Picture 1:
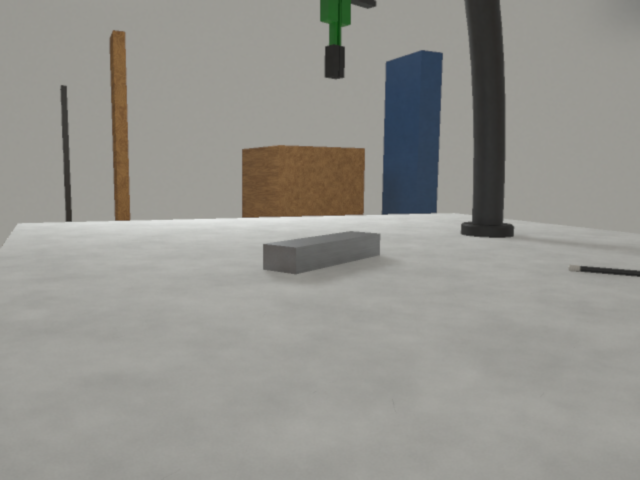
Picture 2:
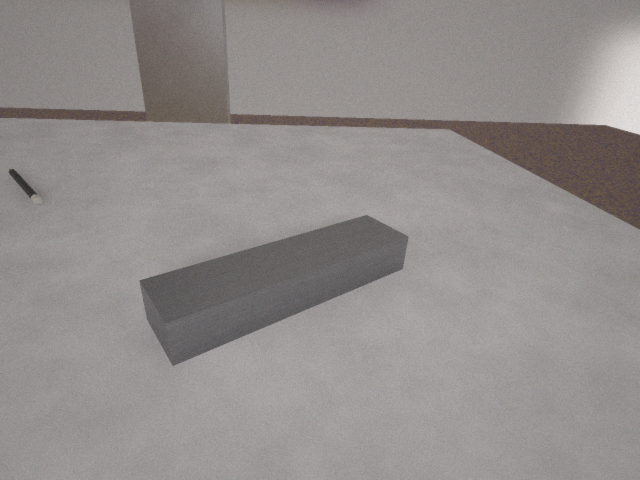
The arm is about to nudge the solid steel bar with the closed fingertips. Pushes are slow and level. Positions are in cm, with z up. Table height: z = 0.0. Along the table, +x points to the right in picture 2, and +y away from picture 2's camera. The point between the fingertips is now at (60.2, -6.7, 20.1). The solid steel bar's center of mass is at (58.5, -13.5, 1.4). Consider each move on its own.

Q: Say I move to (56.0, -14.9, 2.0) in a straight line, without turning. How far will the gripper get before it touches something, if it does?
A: About 19.4 cm

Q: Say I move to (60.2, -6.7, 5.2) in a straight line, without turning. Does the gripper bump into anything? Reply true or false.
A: false

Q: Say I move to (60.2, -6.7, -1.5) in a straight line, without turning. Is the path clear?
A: No.

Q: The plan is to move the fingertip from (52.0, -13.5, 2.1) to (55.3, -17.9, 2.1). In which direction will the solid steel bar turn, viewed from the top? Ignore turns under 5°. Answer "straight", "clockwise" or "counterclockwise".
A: counterclockwise

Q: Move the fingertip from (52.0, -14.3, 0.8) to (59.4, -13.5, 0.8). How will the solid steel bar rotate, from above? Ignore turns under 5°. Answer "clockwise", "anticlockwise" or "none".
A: anticlockwise

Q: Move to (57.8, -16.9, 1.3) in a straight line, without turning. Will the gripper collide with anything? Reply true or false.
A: true

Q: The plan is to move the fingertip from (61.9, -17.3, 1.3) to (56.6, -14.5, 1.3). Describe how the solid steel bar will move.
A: It slides, and turns clockwise by about 20° (seen from above).

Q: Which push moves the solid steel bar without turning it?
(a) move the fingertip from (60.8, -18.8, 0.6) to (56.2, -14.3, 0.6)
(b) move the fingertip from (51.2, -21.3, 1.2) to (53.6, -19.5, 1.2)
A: (b)

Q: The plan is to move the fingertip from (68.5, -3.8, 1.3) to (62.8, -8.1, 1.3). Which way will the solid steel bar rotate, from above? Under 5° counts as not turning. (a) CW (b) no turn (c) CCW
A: b

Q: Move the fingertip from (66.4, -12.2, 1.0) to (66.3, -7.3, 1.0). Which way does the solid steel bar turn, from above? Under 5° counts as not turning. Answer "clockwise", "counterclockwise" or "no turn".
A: counterclockwise
